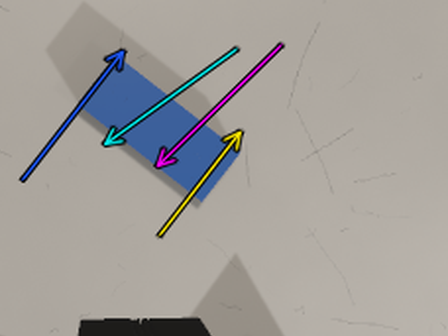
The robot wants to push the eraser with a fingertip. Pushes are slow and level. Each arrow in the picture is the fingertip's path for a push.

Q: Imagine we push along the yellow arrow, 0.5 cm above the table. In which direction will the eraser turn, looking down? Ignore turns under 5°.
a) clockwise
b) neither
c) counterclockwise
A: c
